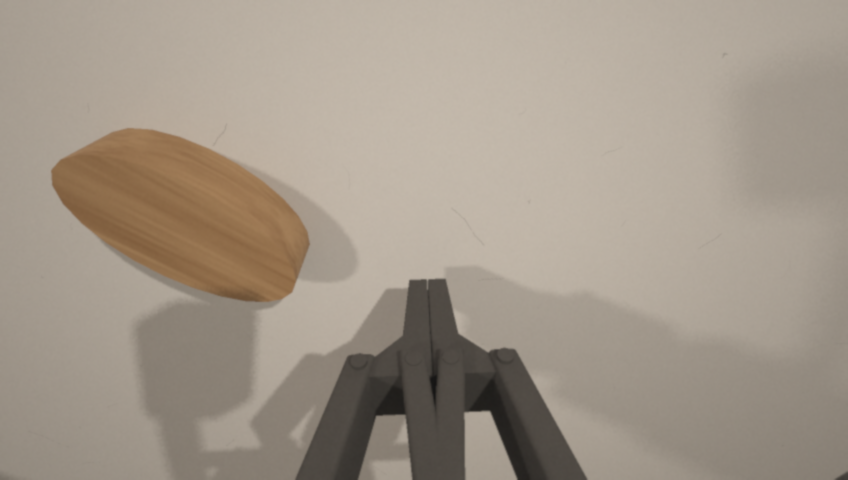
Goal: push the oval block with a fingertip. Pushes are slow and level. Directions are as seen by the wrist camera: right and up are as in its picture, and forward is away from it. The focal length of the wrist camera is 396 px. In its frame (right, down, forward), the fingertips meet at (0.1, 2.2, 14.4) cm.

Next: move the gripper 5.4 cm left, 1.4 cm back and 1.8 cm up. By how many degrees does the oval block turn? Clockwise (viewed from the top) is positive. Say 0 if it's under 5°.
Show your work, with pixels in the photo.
The push goes from (427, 299) to (263, 250).
In the photo, it goes mostly left.
The center of mass is at (200, 219). Projected to the push's height, it's at (193, 228).
The push's line passes through the center of mass.
Pushing left, through the center of mass, slides it with almost no turn.
Answer: 0

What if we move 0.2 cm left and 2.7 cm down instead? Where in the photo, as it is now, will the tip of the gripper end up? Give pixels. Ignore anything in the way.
(421, 373)

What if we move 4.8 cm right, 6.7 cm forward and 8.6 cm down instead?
(516, 441)

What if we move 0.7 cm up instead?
(427, 279)
